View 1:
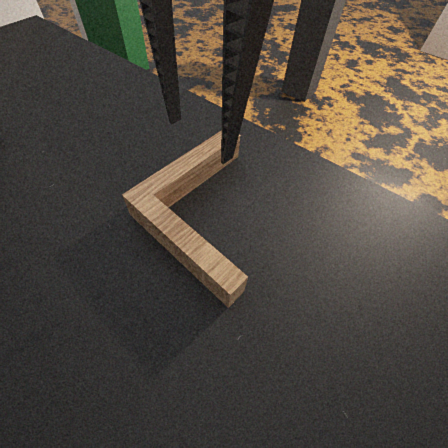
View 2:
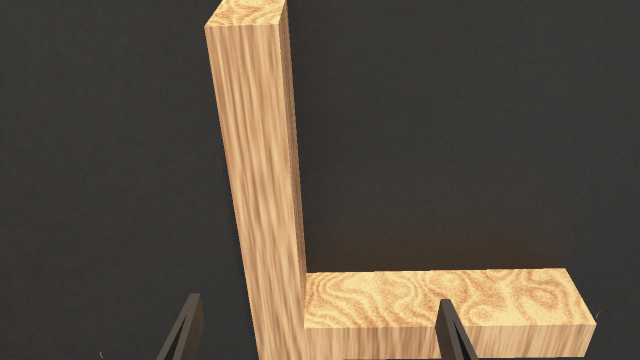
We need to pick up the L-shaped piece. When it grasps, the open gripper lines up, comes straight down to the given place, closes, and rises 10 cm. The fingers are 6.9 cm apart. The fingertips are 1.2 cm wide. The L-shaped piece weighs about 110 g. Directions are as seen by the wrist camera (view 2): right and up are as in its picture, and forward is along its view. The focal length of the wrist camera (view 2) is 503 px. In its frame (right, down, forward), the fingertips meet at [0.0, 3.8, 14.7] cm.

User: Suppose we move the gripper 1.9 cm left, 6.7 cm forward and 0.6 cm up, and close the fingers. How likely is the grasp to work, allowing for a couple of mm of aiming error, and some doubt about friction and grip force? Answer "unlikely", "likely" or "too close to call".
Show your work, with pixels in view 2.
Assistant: Open fingertips: [195, 254] and [356, 258]
Their height above the table: 1.4 cm
Way in: clear.
The fingers overlap it by 1.9 cm from their tips.
Width at the pads: 2.1 cm
Once gripped, the pads press on it head-on.
Weight: about 110 g
Center of mass: [352, 256], 3.1 cm horizontally from the middle of where it's gripped
The pads can hold that.
Answer: likely

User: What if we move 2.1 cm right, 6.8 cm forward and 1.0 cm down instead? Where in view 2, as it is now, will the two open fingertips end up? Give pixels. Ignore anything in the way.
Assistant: [288, 291] and [450, 295]

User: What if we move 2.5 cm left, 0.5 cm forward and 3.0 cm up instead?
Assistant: [125, 204] and [352, 208]

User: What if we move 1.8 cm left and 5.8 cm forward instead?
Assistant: [191, 272] and [360, 275]
